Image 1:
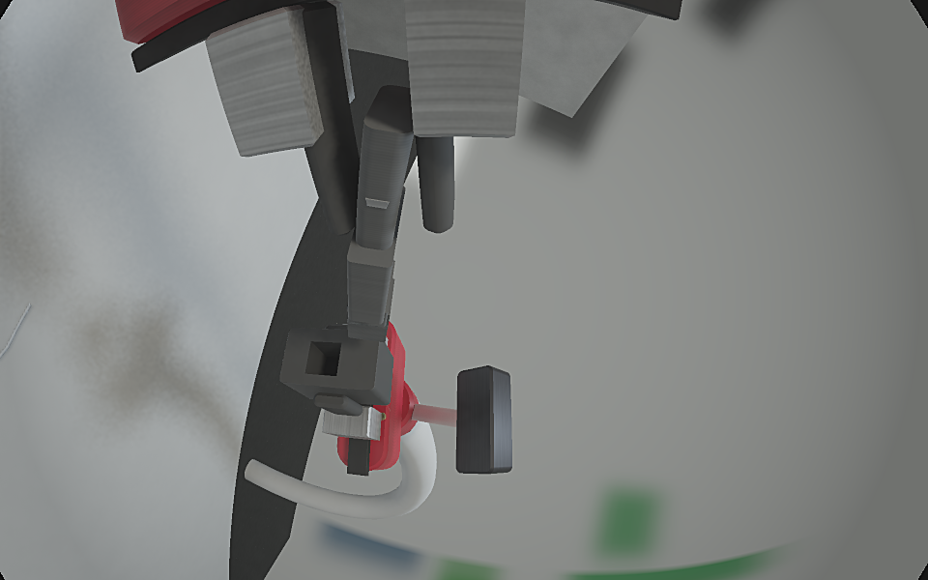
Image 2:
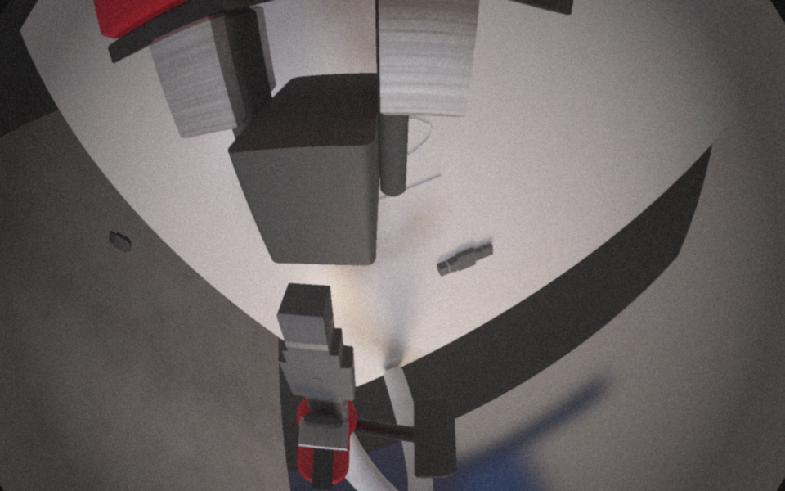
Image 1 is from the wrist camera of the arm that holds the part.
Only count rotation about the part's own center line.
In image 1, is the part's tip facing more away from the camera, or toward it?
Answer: Away
